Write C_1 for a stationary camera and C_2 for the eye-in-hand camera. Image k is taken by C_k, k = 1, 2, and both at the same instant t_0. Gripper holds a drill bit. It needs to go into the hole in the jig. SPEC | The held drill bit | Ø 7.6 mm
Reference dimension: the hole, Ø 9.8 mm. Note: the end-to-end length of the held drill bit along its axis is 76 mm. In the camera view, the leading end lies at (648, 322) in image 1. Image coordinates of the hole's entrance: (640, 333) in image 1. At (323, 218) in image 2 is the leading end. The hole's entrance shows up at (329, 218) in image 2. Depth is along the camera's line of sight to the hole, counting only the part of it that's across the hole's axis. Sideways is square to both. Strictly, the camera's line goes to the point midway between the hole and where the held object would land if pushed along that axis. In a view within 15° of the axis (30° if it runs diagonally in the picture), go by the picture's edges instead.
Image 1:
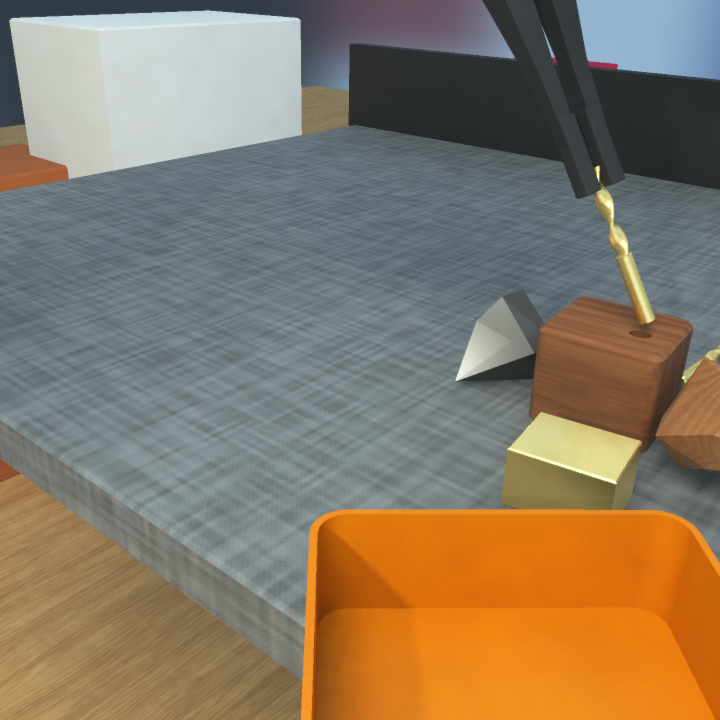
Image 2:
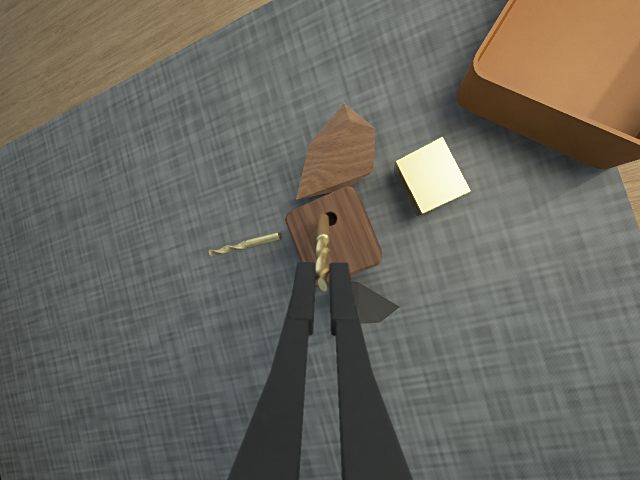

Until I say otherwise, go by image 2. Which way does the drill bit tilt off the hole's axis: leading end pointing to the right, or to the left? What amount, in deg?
11° left
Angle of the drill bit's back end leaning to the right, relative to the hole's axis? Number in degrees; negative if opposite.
11
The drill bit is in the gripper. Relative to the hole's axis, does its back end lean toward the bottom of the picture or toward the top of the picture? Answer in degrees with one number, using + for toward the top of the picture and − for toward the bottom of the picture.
-26
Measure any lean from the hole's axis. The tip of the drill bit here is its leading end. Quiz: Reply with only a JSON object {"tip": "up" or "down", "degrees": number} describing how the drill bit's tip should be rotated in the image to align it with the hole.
{"tip": "down", "degrees": 26}
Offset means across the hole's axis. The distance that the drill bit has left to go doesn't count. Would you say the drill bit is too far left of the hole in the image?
Yes
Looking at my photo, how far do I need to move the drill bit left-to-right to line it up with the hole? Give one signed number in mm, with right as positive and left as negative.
+4 mm
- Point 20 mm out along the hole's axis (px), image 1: (648, 293)
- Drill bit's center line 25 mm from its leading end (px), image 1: (629, 272)
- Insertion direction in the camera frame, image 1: [-0.02, 0.90, 0.44]
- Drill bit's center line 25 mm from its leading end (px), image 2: (323, 234)
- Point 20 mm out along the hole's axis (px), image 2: (323, 216)
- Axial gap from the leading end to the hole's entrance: 0.5 cm
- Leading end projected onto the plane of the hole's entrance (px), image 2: (324, 218)
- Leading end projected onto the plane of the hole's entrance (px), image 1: (646, 331)
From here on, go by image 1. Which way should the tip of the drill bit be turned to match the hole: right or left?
Left
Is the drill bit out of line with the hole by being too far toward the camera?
No
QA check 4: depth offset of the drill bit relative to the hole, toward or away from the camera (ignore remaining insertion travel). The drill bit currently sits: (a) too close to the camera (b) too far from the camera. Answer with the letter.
b
